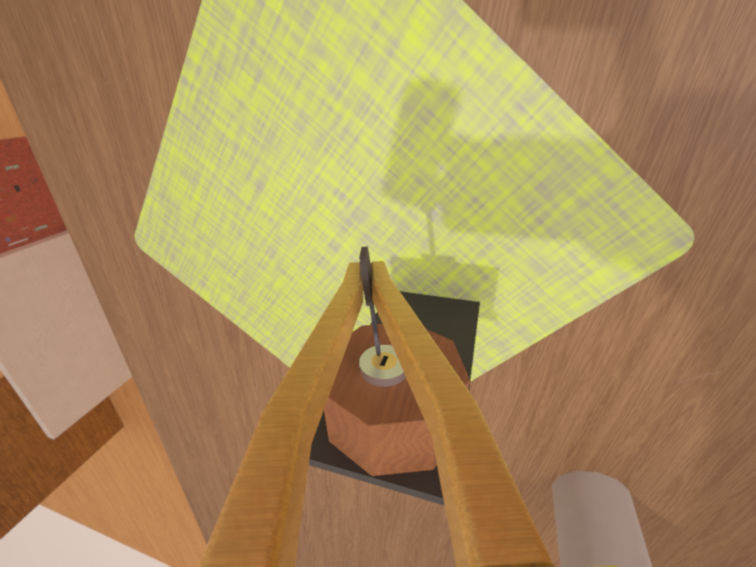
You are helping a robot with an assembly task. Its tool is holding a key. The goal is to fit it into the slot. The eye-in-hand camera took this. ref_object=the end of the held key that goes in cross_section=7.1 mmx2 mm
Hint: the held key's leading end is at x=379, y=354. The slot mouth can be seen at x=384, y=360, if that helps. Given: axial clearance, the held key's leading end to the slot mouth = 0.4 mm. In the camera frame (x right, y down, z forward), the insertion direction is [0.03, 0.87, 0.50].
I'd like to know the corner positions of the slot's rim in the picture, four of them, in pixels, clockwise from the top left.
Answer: x=383, y=355, x=388, y=356, x=384, y=366, x=379, y=365

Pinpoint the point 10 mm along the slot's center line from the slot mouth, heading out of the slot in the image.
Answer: x=383, y=345

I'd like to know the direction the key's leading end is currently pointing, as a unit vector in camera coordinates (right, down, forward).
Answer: [0.13, 0.92, 0.36]

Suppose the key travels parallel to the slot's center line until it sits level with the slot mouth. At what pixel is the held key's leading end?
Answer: x=379, y=355

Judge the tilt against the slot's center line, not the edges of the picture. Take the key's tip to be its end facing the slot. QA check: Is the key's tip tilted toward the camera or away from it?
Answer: The tip is tilted 9° toward the camera.

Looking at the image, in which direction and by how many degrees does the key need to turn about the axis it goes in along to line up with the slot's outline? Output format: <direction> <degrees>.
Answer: clockwise 18

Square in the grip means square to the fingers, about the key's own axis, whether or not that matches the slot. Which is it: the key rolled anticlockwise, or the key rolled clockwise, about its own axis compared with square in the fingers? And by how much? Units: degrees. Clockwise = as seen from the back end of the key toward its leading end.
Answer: 3° clockwise

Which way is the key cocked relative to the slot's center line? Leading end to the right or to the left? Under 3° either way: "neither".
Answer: Right

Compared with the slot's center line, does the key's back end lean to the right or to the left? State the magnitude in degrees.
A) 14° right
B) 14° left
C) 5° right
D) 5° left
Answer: D

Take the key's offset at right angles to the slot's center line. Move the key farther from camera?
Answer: No

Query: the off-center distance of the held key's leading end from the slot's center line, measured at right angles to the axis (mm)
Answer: 4.8
